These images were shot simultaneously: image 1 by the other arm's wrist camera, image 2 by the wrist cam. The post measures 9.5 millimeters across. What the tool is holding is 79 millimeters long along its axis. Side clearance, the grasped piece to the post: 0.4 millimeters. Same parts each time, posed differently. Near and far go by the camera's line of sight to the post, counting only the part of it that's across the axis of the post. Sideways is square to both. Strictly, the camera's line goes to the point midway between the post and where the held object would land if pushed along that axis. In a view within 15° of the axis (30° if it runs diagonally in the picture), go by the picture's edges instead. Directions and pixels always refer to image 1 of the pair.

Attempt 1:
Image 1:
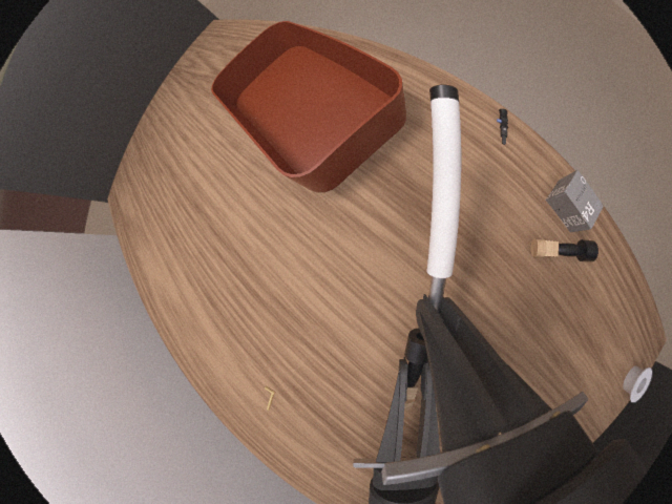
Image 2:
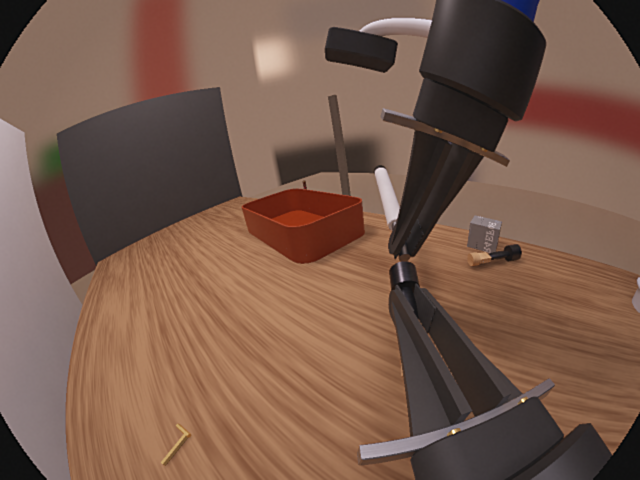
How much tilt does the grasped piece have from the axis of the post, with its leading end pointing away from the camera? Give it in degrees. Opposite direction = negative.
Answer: 2
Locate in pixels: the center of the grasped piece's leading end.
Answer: x=423, y=336

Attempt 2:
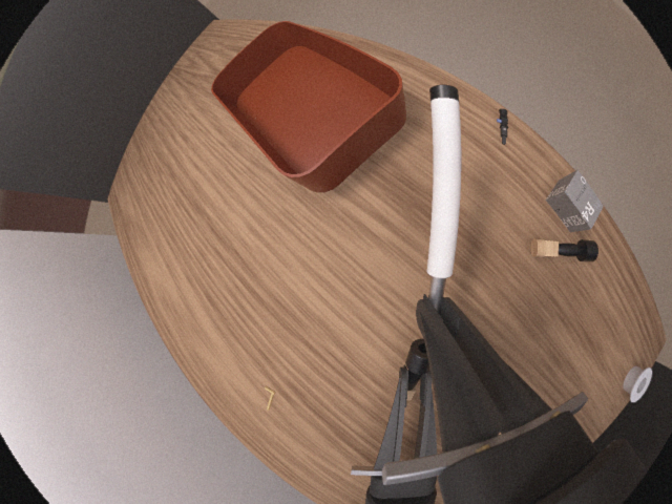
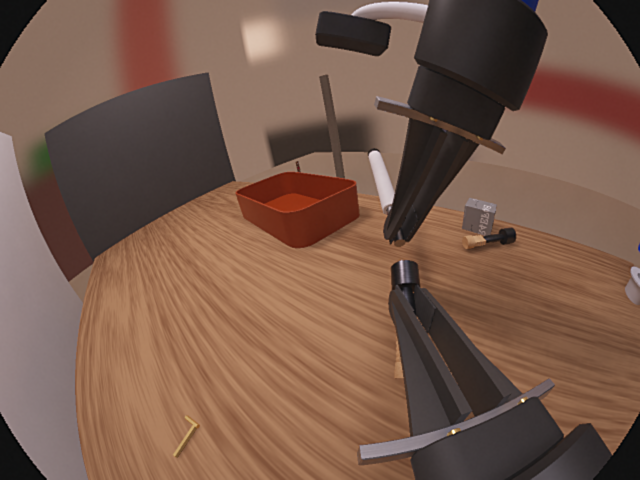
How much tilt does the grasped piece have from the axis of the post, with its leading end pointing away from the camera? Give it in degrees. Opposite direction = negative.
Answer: -4
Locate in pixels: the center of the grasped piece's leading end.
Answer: x=424, y=348

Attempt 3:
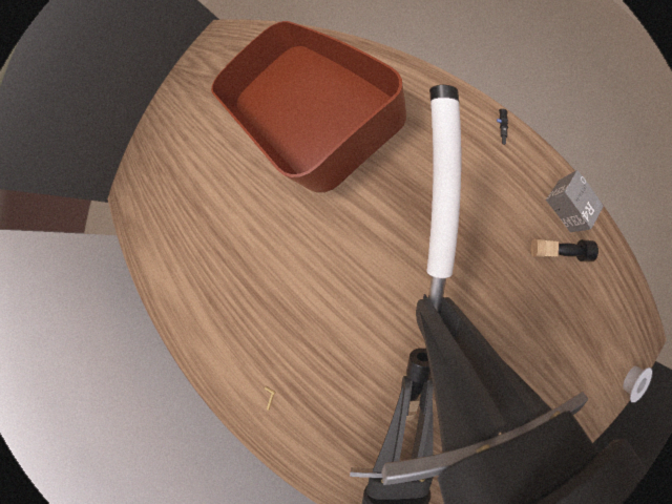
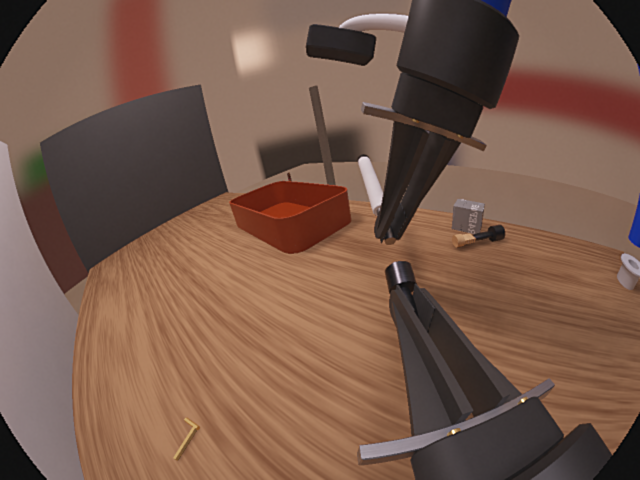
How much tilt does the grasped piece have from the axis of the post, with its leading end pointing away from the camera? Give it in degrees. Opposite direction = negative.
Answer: 0
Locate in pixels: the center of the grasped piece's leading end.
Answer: x=423, y=356

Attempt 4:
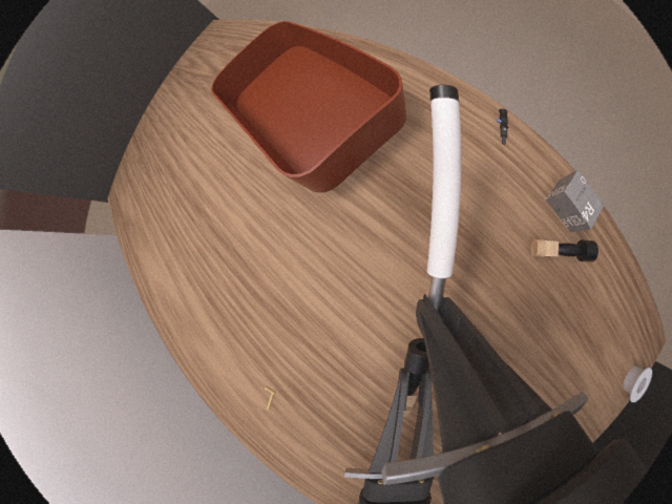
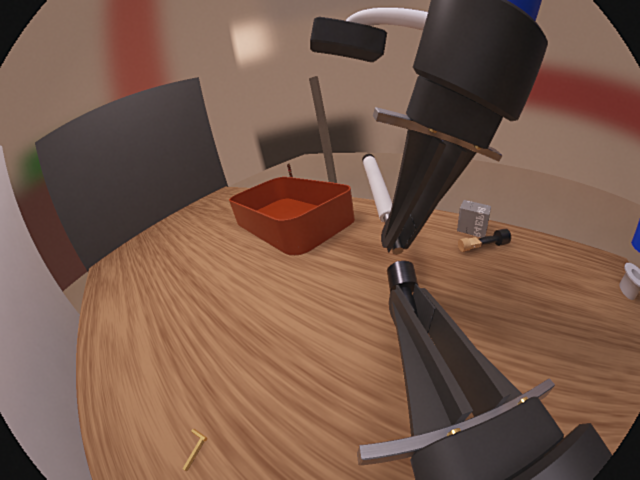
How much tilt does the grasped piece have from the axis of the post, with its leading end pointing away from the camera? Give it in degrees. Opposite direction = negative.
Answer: 2
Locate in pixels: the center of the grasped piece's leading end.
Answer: x=423, y=346

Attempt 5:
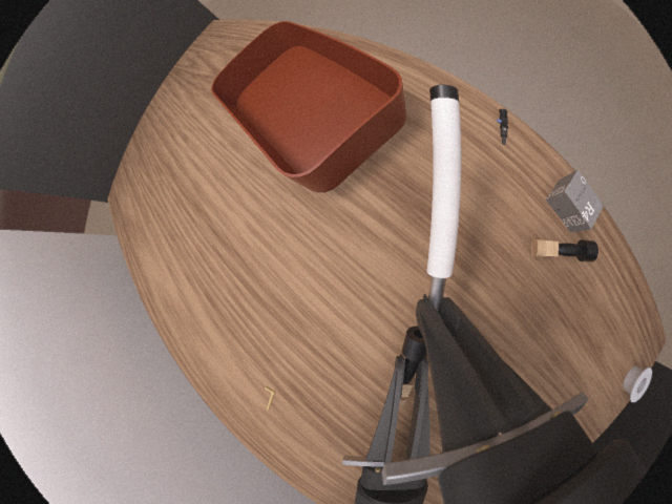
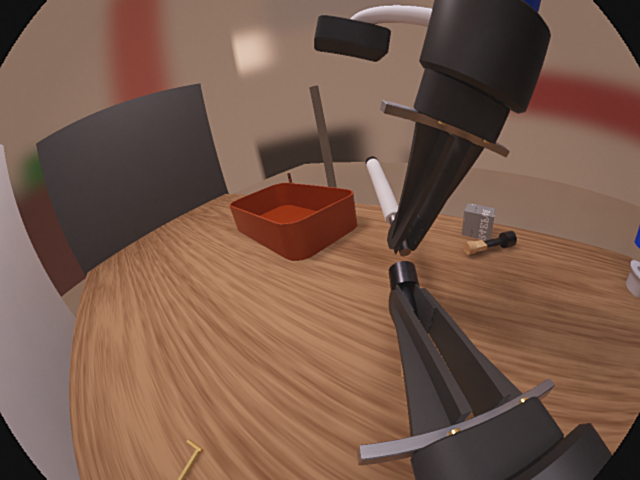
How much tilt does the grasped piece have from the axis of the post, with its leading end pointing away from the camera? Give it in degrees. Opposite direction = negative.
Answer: 3
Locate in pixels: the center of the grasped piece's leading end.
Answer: x=420, y=333

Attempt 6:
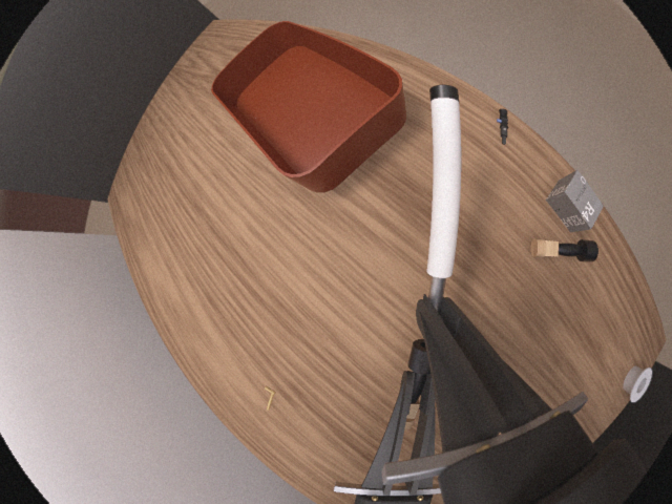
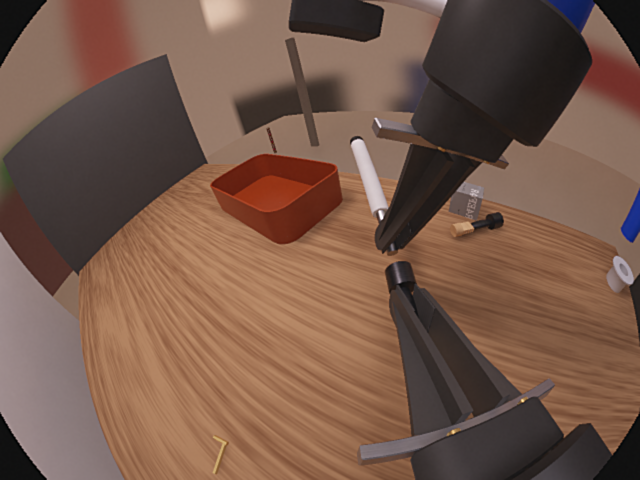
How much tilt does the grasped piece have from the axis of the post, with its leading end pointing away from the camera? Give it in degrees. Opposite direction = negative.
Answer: 14
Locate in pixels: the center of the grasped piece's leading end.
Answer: x=427, y=345
